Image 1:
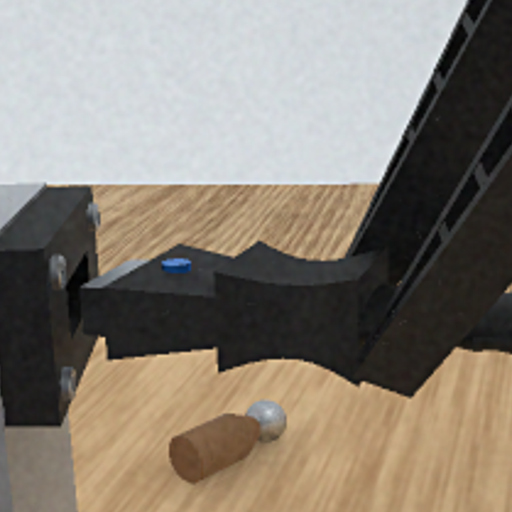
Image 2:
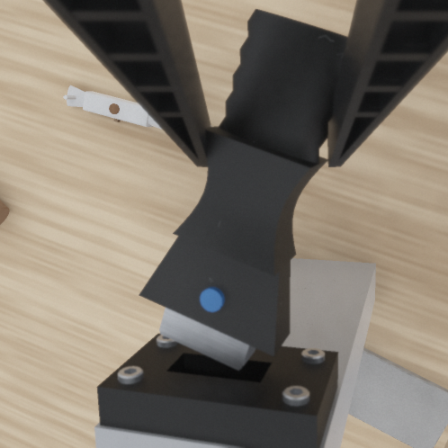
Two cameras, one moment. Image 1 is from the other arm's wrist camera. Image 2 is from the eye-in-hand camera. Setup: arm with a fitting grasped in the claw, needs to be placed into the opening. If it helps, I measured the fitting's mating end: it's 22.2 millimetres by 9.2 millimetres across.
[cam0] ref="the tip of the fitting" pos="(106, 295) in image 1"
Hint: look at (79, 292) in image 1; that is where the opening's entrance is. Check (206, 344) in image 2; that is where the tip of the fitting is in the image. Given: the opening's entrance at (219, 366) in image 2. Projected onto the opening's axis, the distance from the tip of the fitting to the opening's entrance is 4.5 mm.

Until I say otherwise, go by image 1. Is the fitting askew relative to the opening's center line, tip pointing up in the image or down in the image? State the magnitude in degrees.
5° up
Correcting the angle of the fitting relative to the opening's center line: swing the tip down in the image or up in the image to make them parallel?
Down
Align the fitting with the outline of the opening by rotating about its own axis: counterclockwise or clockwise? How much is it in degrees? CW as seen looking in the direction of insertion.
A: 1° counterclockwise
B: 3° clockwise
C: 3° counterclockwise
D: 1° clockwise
C
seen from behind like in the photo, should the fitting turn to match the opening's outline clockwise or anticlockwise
anticlockwise
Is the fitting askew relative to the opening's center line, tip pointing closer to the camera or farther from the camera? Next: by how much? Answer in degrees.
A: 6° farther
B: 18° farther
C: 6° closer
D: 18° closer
B
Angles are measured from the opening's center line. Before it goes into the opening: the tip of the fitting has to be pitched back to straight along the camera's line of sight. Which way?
Toward the lens
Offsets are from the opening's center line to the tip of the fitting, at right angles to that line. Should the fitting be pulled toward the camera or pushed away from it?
pulled
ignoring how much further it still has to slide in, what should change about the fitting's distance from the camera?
make it closer
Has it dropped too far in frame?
Yes
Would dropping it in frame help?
No
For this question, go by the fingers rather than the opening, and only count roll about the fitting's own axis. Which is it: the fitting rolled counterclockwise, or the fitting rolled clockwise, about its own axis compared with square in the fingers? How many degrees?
18° clockwise
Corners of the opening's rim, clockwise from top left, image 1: (86, 250), (91, 299), (71, 340), (66, 285)
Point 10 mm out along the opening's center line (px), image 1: (131, 291)
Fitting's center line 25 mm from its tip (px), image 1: (227, 303)
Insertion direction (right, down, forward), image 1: [-0.99, 0.03, 0.14]
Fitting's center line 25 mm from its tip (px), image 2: (234, 253)
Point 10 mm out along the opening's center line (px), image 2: (218, 327)
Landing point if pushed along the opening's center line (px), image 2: (206, 361)
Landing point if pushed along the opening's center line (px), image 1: (83, 295)
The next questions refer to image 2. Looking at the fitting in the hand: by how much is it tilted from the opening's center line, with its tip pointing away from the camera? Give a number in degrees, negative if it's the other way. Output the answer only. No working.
+8
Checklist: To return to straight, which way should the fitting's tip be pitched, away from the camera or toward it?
The tip should be pitched 8° toward the camera.
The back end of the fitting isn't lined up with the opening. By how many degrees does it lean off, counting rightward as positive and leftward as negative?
+17°
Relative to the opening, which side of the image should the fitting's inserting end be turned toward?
Right
